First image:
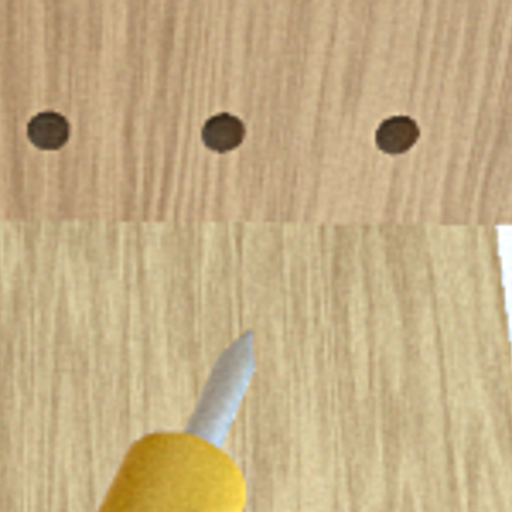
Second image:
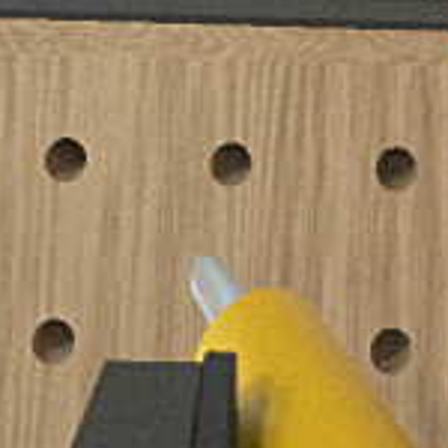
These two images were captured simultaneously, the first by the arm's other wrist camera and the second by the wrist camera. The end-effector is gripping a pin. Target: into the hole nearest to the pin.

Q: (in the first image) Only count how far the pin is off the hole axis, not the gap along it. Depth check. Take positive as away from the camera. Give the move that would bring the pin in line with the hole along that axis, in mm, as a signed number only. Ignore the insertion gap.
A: -3.0

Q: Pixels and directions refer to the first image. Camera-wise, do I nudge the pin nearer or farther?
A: nearer

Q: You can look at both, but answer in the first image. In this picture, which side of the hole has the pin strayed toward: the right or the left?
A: It has strayed toward the left.

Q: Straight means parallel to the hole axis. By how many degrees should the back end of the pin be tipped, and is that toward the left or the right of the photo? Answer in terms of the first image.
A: 19.8°, toward the right.

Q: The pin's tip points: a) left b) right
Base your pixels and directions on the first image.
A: b

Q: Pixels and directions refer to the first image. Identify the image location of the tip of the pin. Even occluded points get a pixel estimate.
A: (249, 332)

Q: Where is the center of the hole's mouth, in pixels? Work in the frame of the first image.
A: (222, 133)

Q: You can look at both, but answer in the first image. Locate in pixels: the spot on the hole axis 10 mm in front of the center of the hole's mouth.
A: (231, 177)

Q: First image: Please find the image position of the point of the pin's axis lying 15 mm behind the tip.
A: (208, 424)

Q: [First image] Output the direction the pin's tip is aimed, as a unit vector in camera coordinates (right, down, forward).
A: [0.34, -0.60, 0.72]

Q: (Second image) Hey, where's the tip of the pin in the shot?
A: (197, 256)

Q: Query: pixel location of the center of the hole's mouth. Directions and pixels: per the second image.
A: (231, 164)

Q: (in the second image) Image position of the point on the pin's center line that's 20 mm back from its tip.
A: (251, 347)

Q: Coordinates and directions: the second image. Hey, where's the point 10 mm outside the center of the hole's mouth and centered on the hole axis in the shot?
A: (221, 195)

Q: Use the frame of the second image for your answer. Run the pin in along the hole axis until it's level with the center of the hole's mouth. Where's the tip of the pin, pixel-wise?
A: (235, 136)

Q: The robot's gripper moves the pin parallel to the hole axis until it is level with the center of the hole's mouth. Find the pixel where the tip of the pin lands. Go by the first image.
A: (217, 157)

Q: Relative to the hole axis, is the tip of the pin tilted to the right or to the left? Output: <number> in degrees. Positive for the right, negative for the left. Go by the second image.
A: -18.9

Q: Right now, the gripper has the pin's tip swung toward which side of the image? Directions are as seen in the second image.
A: Left
